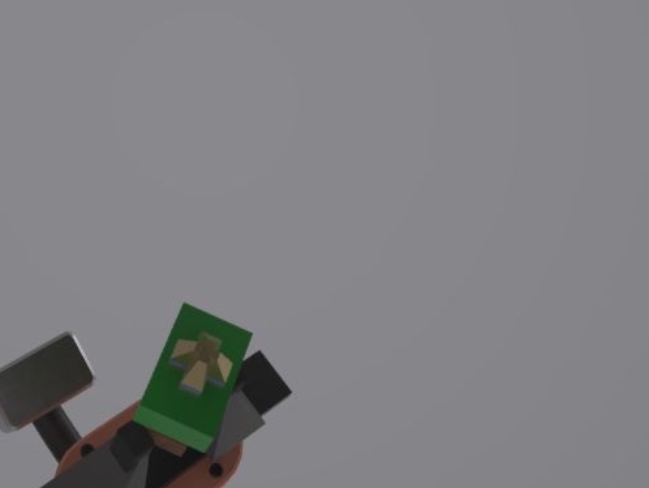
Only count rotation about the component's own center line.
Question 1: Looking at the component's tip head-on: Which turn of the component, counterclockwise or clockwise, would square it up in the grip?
clockwise
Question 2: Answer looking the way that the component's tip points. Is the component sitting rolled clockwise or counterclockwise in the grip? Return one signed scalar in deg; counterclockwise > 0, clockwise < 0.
-32
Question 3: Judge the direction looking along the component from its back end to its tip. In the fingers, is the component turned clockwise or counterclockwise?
clockwise
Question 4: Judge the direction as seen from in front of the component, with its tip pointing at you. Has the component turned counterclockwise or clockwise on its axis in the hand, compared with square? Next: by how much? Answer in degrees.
32 degrees counterclockwise
